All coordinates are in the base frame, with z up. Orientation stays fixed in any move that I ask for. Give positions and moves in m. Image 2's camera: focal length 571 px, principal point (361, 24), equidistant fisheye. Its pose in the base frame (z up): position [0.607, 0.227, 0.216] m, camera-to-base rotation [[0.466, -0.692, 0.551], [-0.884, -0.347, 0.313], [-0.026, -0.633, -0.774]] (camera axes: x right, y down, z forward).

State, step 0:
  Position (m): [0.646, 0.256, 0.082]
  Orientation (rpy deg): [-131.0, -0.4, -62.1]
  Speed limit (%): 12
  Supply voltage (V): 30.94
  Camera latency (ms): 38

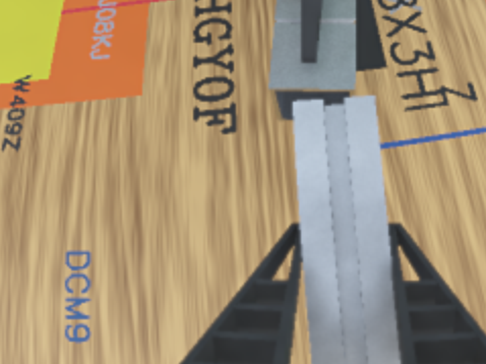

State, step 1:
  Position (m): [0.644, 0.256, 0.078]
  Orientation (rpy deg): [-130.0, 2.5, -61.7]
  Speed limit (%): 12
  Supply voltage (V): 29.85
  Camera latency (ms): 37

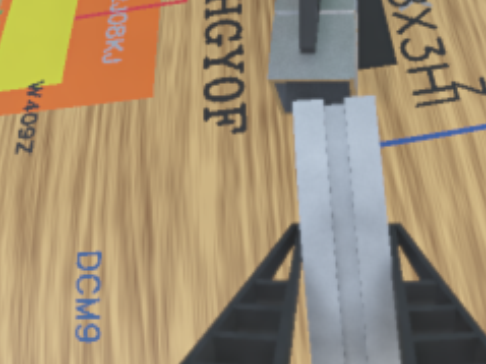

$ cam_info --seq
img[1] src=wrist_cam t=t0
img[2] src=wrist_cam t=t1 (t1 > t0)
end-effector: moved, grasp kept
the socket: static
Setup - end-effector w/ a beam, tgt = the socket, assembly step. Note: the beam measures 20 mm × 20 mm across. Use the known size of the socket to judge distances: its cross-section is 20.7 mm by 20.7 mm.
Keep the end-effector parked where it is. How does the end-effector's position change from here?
[0.000, 0.000, 0.000]
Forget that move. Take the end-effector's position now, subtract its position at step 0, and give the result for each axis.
[-0.002, 0.000, -0.004]
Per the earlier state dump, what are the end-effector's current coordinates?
[0.644, 0.256, 0.078]
